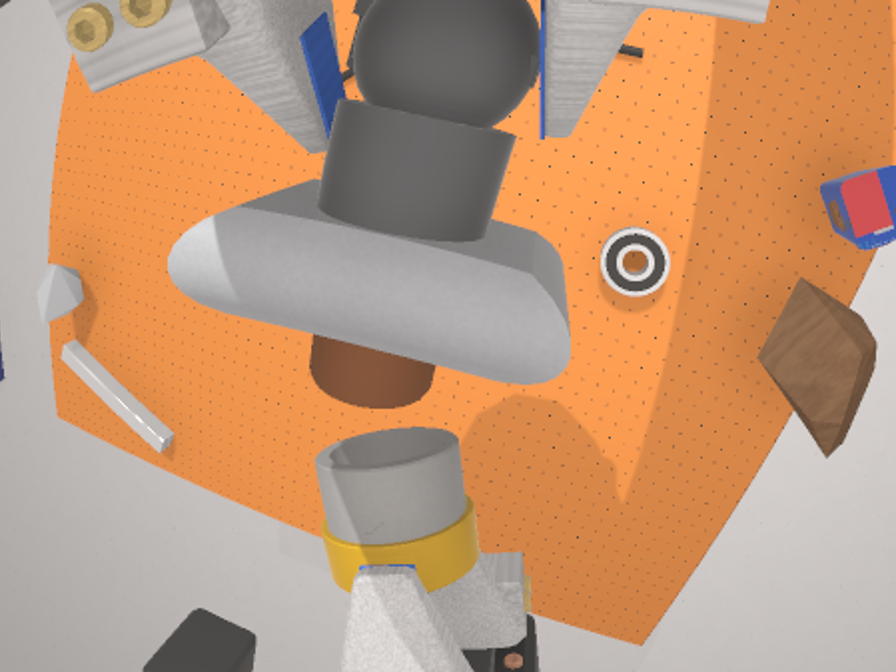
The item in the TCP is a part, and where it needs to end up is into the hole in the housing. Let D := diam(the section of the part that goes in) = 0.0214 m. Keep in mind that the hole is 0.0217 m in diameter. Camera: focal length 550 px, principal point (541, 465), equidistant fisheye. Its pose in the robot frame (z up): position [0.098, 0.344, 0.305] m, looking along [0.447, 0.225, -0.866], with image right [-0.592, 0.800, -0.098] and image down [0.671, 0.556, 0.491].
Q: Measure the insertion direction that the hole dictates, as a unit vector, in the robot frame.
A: [0.74, 0.65, 0.18]

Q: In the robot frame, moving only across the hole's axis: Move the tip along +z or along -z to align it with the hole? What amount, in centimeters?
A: 0.55 cm -z

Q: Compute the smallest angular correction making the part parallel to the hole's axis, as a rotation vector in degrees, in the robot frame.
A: [6, -13, 23]

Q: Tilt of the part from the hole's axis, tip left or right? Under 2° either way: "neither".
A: left

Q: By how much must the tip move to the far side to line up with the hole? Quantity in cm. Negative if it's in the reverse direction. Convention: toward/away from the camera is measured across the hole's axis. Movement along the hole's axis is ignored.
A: 0.57

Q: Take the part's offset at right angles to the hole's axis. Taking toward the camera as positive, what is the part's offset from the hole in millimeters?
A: 5.7 mm

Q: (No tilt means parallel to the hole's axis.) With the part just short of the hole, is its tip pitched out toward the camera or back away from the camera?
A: Back away from the camera

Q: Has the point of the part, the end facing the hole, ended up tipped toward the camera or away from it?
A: Away from it

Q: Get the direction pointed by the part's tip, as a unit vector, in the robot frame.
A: [0.95, 0.32, -0.07]

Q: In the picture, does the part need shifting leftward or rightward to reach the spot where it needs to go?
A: It needs shifting rightward.

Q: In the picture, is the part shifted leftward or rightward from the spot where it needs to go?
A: It's shifted leftward.

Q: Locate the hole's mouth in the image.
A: (385, 446)

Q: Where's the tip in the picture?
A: (370, 376)

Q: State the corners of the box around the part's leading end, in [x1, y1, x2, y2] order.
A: [312, 349, 427, 409]

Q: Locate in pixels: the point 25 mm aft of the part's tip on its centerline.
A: (397, 236)

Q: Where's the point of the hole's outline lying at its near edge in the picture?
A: (388, 462)

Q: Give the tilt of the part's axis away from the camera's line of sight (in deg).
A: 61

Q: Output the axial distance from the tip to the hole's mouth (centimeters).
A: 1.42

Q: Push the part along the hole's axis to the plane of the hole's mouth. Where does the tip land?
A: (381, 455)

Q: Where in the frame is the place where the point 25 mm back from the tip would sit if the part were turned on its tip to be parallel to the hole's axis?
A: (355, 231)
